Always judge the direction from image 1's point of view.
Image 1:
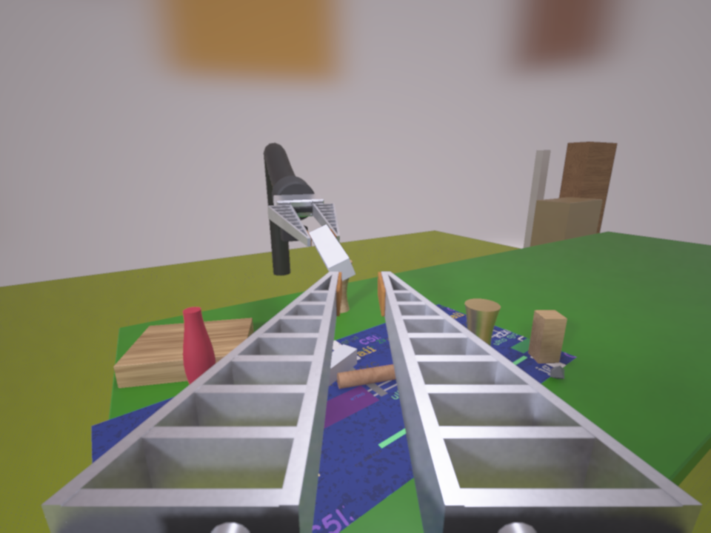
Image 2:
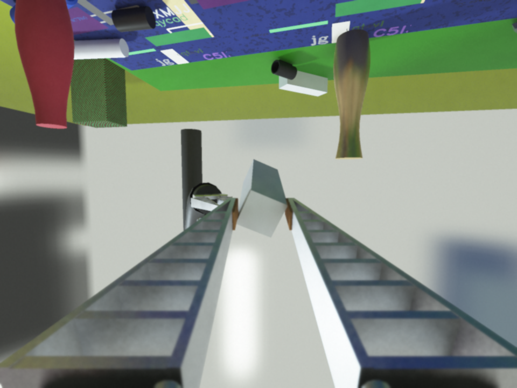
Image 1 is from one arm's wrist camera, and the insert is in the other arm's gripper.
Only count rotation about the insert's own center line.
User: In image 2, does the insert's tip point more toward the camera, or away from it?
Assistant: Away

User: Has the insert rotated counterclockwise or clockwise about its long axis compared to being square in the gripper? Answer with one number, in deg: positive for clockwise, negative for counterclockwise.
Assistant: -24

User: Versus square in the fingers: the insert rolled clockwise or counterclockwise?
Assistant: Counterclockwise
